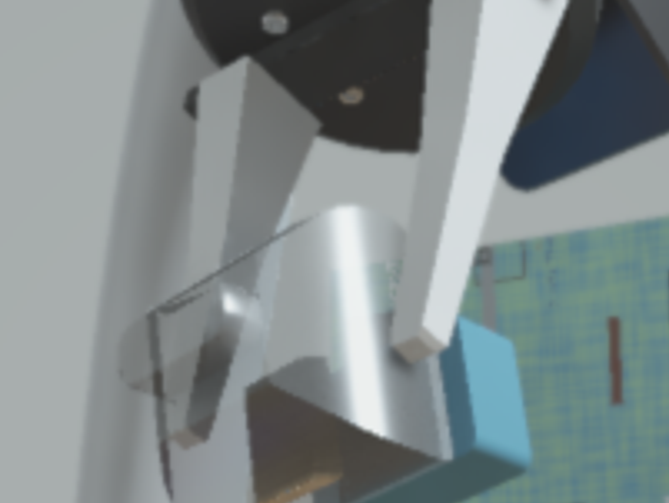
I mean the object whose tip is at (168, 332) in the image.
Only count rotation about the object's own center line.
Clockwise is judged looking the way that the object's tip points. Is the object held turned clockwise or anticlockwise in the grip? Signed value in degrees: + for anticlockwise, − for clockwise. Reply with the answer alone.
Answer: -6
